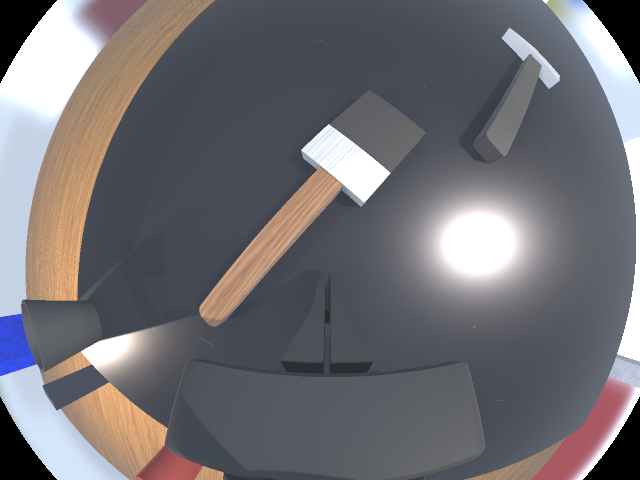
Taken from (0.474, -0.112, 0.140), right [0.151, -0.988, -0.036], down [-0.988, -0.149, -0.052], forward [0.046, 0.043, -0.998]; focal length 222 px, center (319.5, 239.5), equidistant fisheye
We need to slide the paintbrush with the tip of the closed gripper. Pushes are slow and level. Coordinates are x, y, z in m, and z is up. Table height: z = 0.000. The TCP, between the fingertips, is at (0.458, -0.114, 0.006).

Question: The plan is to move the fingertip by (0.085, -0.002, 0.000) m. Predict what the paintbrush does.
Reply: It slides, and turns counterclockwise by about 10° (seen from above).

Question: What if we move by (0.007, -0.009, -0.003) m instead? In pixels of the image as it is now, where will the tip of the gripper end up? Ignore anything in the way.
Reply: (343, 268)

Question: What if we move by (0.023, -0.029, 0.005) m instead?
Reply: (381, 247)

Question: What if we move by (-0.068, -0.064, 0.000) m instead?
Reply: (401, 381)

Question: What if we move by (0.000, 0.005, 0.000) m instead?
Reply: (318, 276)

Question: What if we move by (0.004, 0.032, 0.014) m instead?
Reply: (271, 263)
